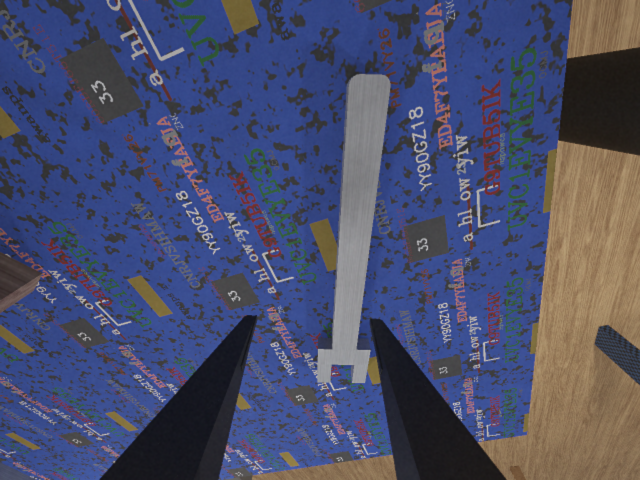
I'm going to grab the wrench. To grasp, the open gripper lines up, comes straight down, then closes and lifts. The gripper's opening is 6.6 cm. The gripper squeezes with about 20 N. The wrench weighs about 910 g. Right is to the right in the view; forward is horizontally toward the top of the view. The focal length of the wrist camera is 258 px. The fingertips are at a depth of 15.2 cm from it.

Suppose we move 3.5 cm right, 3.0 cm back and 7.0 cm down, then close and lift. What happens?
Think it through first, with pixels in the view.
Open fingertips: (318, 282) and (392, 284)
Their height above the table: 1.0 cm
Way in: clear.
The fingers overlap it by 0.5 cm from their tips.
Width at the pads: 2.4 cm
Once gripped, the pads press on it head-on.
Weight: about 910 g
Center of mass: (349, 285), 0.4 cm horizontally from the middle of where it's gripped
The pads can hold that.
Answer: It's held firmly, and lifts cleanly.

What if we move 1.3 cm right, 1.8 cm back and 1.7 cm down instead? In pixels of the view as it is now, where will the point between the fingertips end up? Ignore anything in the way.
(333, 319)

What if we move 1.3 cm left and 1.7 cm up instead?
(289, 343)

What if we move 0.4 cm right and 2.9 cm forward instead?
(319, 279)

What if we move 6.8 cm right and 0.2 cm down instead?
(427, 317)
